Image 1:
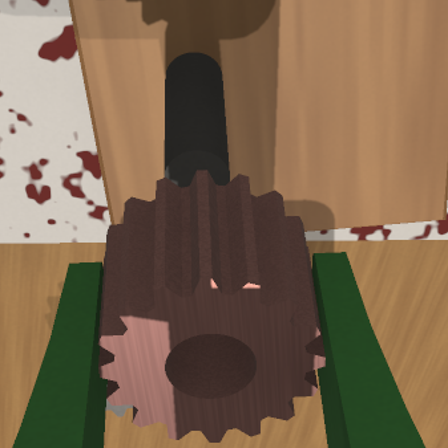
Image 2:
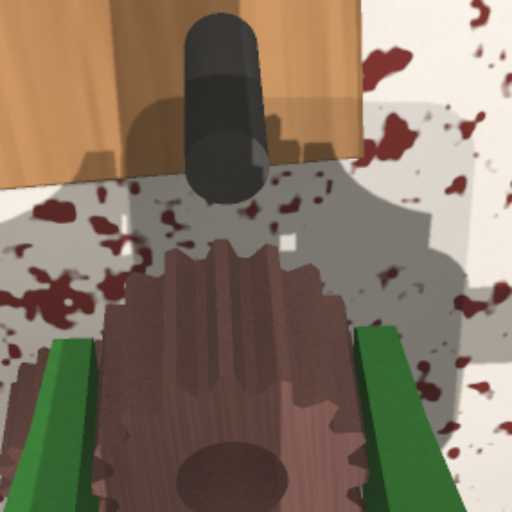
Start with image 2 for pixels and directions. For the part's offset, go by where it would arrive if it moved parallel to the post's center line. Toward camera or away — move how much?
5.4 mm toward the camera.
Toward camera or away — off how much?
5.4 mm away from the camera.
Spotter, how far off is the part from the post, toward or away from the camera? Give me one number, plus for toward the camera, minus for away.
-5.4 mm
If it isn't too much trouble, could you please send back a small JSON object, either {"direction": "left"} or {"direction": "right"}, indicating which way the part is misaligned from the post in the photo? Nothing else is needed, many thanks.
{"direction": "left"}
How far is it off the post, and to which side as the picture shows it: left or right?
1.0 mm to the left
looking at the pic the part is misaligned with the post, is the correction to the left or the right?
to the right
